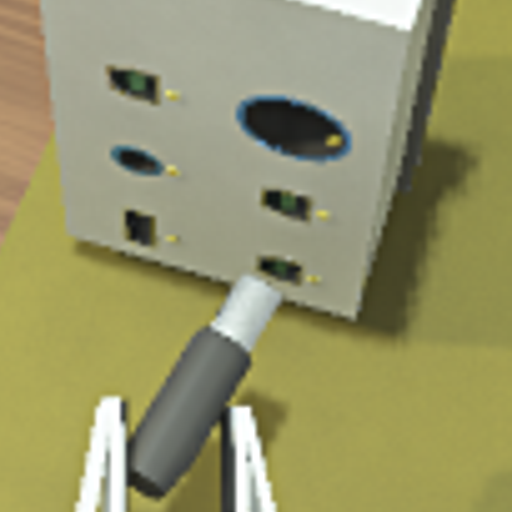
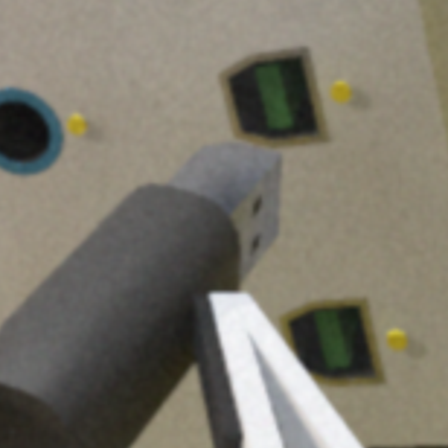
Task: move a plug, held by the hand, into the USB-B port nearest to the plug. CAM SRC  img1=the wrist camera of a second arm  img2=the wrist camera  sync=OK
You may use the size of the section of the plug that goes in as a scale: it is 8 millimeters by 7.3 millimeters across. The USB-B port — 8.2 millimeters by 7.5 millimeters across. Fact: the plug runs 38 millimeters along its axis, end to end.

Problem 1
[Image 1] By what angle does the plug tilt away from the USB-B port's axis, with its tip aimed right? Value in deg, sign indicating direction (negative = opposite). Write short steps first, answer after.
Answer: Tip at (258, 288)
30 mm back along its center line: (167, 440)
If it were straight, that would be at (203, 455)
The difference has a component of 38.8 px left
At about 6.34 px/mm, that's 38.8 / 6.34 = 6.1 mm
Its rear end leans asin(6.1 / 30) = 12° that way, so its tip points right
Final answer: 12
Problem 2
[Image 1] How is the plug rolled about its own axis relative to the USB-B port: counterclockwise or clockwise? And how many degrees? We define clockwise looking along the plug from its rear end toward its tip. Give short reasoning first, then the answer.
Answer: Across its tip, its midline runs from (240, 276) to (276, 300)
Matched to the USB-B port, that would run from (239, 278) to (277, 298)
So it's rolled about 16° clockwise
Final answer: 16 degrees clockwise
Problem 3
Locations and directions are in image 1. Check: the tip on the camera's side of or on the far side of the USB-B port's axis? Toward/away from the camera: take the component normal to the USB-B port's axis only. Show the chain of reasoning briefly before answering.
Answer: Image 1: tip at (258, 288), USB-B port at (286, 203)
Image 2: tip at (241, 183), USB-B port at (272, 100)
Let g be the gap along the axis, d the offset away from image 1's camera, and s the offset to the right in image 1
s ≈ 0.1 mm
In image 1 it looks 14.7 mm out along the axis: 0.9 g + 0.44 d = 14.7
In image 2 it looks 7.6 mm out along the axis: 0.44 g + 0.79 d - 0.43 s = 7.6
Solving: g = 15.9 mm, d = 0.8 mm
Final answer: Far side
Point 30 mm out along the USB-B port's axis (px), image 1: (233, 363)
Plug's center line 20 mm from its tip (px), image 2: (137, 303)
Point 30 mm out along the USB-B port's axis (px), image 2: (203, 255)
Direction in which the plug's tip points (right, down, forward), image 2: [0.50, -0.36, 0.79]
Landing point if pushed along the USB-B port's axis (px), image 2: (273, 107)
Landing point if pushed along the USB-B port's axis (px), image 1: (285, 206)
